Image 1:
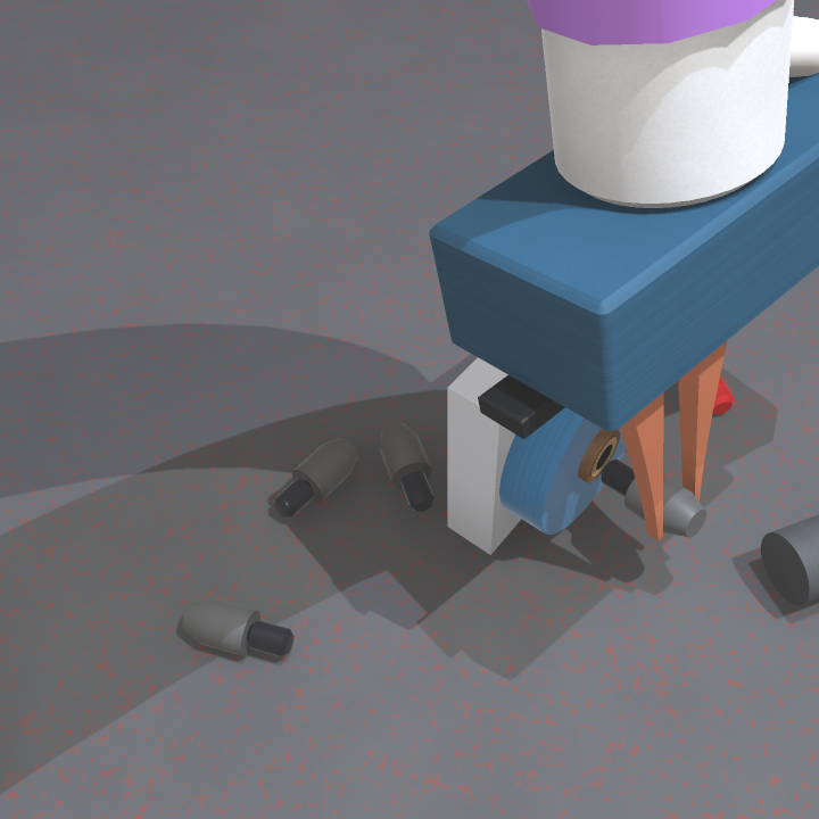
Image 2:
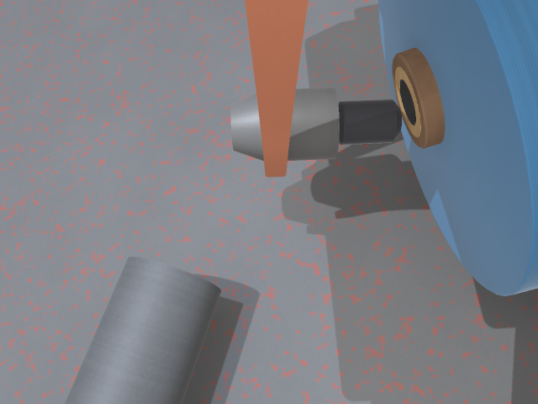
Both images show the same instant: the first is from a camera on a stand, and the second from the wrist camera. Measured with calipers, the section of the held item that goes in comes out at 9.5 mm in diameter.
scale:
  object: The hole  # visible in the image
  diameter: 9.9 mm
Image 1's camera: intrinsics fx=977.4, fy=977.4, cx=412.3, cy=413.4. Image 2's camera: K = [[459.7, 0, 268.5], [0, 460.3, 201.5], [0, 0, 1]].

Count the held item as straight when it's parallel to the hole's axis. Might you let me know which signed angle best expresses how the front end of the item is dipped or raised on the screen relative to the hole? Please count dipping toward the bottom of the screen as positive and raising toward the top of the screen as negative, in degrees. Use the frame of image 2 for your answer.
+15°
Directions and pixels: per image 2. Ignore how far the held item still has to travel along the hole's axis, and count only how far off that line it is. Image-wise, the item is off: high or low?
Low
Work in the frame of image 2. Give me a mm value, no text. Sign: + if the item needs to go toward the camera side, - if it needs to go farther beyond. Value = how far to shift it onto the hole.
4.5
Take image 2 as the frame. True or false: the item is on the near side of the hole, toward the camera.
False
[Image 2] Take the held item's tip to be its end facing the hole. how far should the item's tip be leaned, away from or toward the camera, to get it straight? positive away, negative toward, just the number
-5°
